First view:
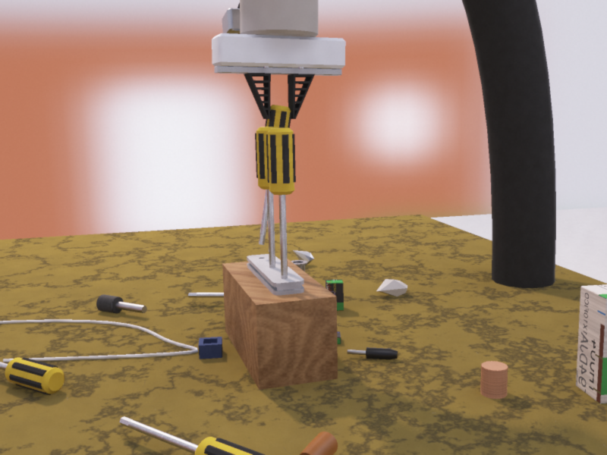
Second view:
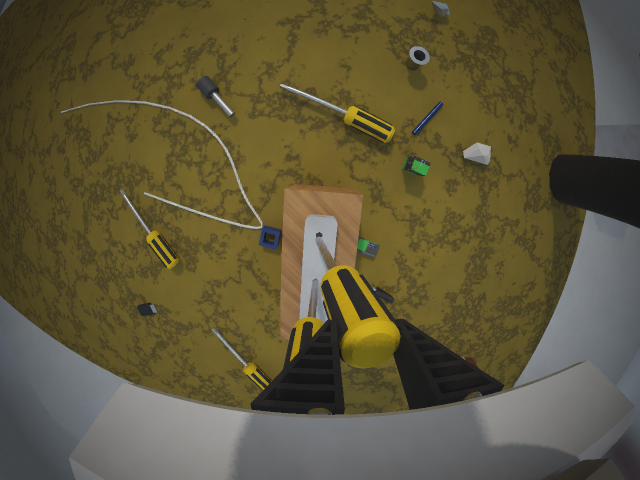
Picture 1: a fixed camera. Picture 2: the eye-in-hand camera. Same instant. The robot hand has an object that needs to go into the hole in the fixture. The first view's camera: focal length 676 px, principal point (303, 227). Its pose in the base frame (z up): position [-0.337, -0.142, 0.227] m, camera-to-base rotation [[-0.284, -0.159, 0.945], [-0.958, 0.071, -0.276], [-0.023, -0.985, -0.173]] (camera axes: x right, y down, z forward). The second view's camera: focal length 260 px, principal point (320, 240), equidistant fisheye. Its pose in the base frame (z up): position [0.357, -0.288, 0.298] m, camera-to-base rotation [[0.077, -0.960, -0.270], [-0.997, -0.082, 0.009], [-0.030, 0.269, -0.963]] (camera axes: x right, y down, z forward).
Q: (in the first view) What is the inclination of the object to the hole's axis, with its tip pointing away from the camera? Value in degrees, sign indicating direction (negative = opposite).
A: -2
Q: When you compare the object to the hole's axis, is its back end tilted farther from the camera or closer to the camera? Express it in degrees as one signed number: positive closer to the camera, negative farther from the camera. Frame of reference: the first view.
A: -2
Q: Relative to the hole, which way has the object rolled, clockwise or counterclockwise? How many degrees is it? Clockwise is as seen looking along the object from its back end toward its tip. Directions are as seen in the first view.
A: Can't tell exactly from this view: probably between 6° clockwise and 30° counterclockwise. A closer look or another angle would help.
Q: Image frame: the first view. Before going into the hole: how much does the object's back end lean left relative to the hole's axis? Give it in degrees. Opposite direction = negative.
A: -10
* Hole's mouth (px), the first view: (261, 258)
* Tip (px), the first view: (261, 244)
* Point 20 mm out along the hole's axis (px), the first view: (261, 238)
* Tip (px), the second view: (318, 239)
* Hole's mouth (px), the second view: (319, 235)
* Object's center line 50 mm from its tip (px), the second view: (329, 261)
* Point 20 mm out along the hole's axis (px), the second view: (318, 242)
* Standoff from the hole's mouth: 13.7 mm
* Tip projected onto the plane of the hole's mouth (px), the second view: (319, 235)
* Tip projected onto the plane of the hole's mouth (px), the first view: (261, 258)
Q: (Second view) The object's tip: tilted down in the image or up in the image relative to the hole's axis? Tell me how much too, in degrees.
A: 0°
